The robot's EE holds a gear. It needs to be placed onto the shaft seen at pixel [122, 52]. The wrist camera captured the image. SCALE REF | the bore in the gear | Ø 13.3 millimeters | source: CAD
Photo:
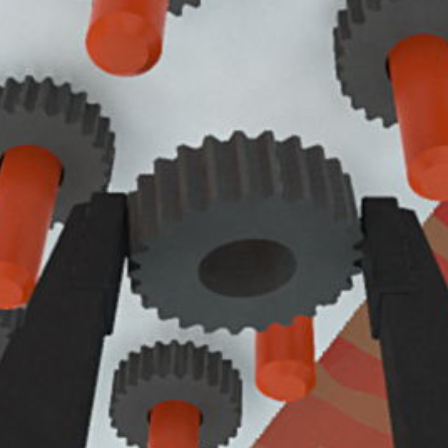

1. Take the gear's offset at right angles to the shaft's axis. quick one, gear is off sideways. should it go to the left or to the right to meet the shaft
to the left
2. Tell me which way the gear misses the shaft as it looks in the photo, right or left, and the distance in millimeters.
Right, 19 millimeters
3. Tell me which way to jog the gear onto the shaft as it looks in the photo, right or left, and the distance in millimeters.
Left, 19 millimeters
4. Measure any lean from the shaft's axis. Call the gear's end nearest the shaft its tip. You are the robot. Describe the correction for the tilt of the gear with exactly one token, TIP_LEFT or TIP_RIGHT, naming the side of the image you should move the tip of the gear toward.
TIP_RIGHT
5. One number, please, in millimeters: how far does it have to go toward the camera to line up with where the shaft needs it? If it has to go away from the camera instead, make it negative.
+8 mm
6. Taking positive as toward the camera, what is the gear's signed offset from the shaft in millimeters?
-8 mm
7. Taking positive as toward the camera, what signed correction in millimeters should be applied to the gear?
+8 mm
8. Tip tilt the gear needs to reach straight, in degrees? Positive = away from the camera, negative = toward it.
+10°
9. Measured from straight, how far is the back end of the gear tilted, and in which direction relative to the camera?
10°, away from the camera
